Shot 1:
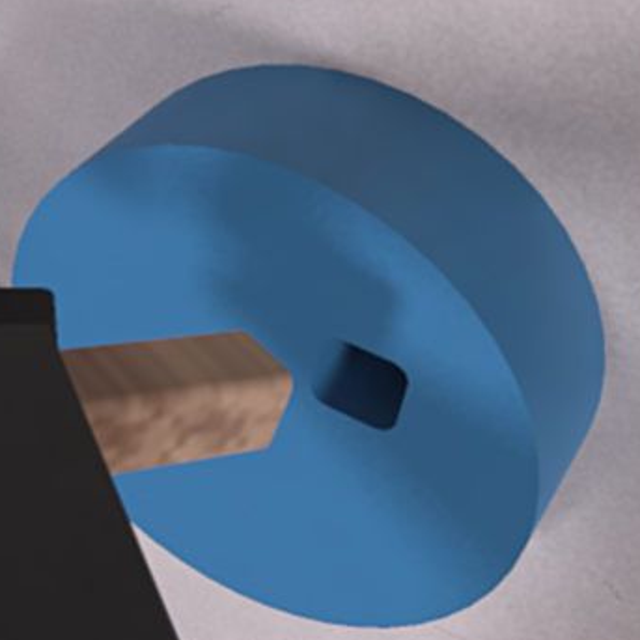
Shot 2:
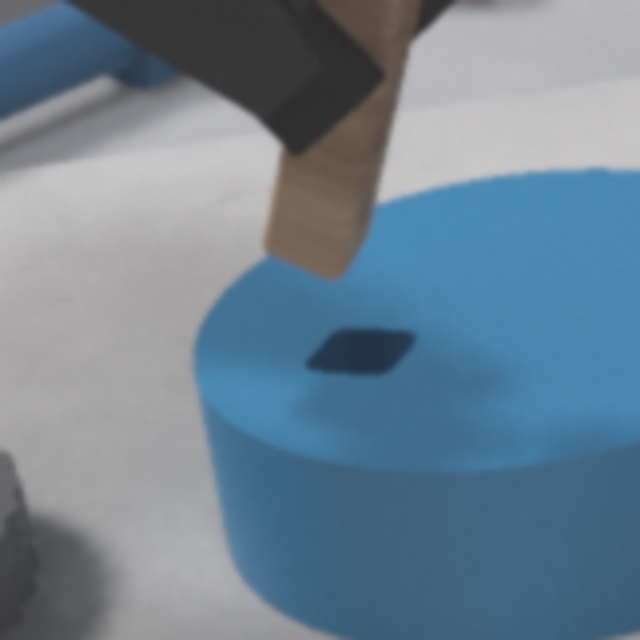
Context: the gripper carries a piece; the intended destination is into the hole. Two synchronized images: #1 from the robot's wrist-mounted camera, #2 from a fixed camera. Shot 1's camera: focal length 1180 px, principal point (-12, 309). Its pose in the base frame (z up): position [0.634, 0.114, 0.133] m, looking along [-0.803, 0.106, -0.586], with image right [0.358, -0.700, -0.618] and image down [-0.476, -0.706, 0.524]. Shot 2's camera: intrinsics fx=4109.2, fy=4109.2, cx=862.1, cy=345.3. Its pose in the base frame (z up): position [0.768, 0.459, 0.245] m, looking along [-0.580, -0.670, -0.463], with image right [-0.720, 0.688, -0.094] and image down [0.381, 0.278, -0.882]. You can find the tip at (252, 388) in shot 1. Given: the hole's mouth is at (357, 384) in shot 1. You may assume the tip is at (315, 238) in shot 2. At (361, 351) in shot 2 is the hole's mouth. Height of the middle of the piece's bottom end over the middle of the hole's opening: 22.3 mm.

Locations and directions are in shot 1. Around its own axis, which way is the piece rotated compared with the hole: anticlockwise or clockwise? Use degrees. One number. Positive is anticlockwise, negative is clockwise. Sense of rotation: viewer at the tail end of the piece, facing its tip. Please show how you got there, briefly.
Across its tip, its midline runs from (237, 426) to (268, 349)
Matched to the hole, that would run from (237, 426) to (268, 349)
So it's rolled about 0°
=> 0
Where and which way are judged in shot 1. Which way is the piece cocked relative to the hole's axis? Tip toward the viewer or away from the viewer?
away
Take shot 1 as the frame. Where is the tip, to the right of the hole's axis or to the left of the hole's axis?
left
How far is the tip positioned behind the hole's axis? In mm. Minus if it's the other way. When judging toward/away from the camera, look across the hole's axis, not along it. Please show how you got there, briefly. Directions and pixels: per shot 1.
Shot 1: tip at (252, 388), hole at (357, 384)
Shot 2: tip at (315, 238), hole at (361, 351)
Let g be the gap along the axis, d the offset away from shot 1's camera, and s the offset to the right in shot 1
s ≈ -8.7 mm
In shot 1 it looks 6.8 mm out along the axis: 0.7 g + 0.71 d + 0.03 s = 6.8
In shot 2 it looks -3.0 mm across the axis (right is positive): 0.73 d - 0.68 s = -3.0
Solving: g = 22.5 mm, d = -12.2 mm
=> -12.2
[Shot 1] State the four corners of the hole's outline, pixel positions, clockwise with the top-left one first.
(322, 331), (412, 370), (392, 437), (307, 397)
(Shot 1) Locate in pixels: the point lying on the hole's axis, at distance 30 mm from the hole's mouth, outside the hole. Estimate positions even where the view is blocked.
(237, 540)
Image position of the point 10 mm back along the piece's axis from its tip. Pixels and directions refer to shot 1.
(178, 399)
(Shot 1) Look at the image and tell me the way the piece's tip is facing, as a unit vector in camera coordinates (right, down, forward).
[0.87, -0.07, 0.49]
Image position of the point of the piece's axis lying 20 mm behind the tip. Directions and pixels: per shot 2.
(339, 124)
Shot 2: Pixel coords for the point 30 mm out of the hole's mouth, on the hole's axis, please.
(322, 121)
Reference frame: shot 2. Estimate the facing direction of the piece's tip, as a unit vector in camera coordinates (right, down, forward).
[-0.23, 0.60, 0.76]
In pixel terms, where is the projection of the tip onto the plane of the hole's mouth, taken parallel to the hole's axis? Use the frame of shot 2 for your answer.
(345, 411)
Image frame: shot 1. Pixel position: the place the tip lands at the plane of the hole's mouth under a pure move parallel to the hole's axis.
(345, 281)
